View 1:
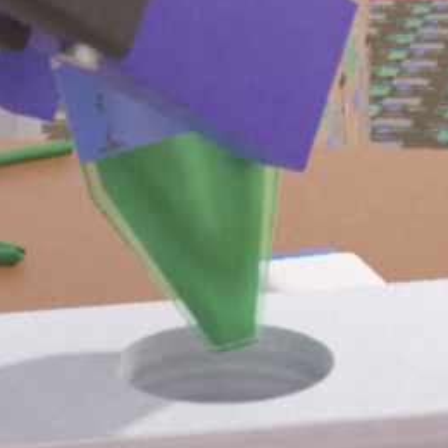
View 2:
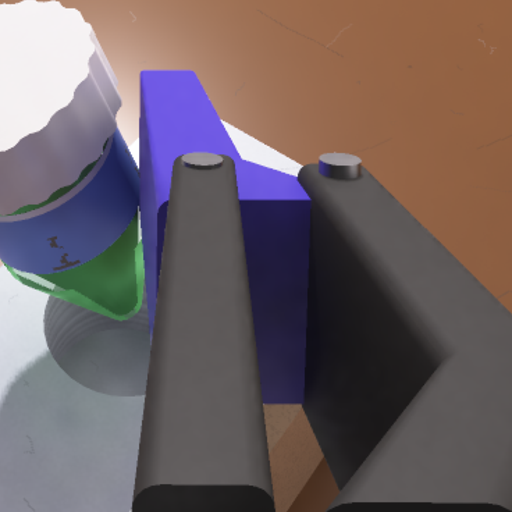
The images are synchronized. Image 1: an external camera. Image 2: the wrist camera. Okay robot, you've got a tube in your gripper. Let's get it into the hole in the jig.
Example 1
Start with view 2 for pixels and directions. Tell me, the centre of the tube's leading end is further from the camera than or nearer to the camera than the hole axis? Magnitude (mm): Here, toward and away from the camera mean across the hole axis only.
further, 2 mm

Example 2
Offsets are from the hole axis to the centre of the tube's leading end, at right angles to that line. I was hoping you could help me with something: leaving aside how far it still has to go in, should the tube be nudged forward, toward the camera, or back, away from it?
forward

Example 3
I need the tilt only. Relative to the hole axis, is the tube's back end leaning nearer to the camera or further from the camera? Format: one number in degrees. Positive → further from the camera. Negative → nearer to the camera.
1

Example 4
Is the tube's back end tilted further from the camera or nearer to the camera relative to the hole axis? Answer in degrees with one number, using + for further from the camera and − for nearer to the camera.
1

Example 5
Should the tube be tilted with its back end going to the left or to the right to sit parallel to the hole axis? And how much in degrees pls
right, 21 deg

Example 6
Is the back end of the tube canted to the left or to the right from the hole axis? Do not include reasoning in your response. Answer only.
left

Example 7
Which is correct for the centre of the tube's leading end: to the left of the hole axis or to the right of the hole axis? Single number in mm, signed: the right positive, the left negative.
0
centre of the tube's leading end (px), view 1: x=235, y=346
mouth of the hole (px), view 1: x=224, y=361
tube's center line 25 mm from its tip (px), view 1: x=185, y=168
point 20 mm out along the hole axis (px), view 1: x=219, y=219
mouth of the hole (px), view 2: x=124, y=319
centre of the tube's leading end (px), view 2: x=124, y=303
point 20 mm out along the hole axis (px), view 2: x=126, y=253
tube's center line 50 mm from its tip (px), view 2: x=14, y=120
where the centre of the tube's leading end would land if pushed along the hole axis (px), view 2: x=124, y=308
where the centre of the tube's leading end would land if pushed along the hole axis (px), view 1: x=236, y=355

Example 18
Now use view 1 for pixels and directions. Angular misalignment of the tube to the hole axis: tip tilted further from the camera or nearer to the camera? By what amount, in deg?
nearer, 15 deg

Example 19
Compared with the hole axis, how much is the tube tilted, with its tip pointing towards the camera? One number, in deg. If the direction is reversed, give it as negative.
15
